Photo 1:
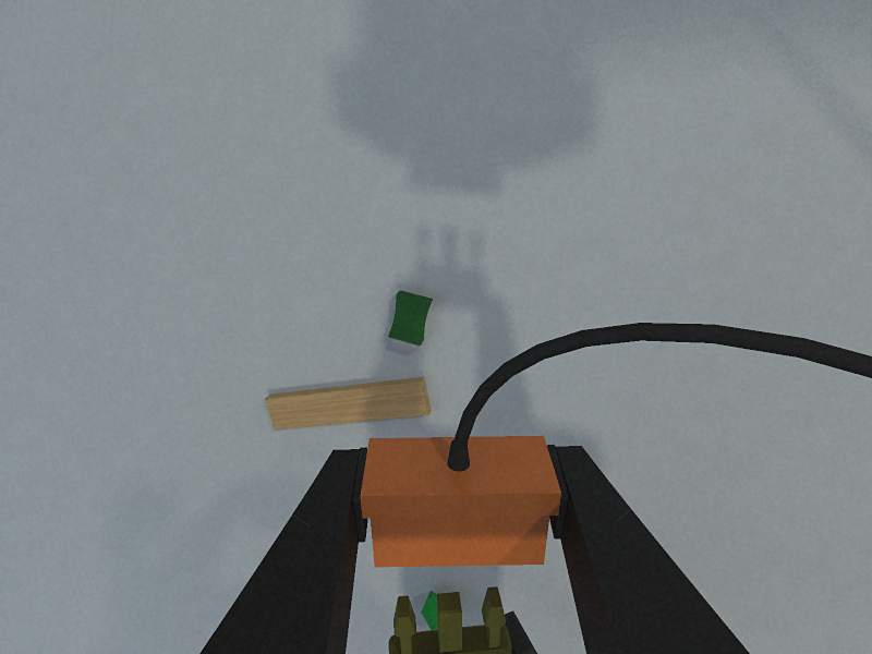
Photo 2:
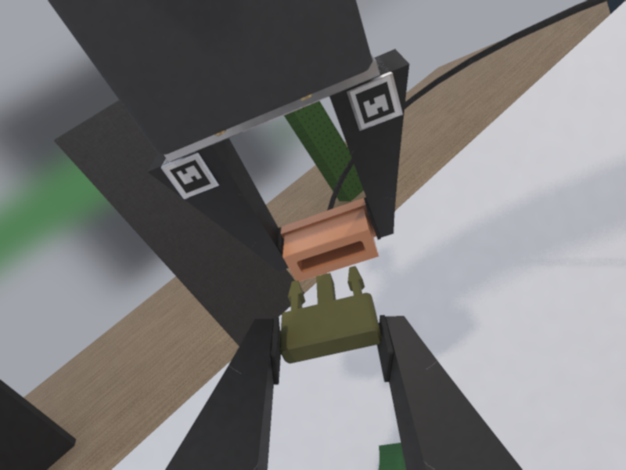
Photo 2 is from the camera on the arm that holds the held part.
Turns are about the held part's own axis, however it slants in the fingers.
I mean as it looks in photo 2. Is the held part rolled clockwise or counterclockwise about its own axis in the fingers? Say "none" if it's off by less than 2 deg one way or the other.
counterclockwise
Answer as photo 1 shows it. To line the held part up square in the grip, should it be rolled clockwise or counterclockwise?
counterclockwise
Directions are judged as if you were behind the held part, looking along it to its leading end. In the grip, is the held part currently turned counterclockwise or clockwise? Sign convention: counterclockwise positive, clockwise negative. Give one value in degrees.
16
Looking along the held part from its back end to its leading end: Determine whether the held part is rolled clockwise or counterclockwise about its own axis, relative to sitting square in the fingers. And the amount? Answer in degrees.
counterclockwise, 16 deg
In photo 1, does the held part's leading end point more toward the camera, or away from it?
toward
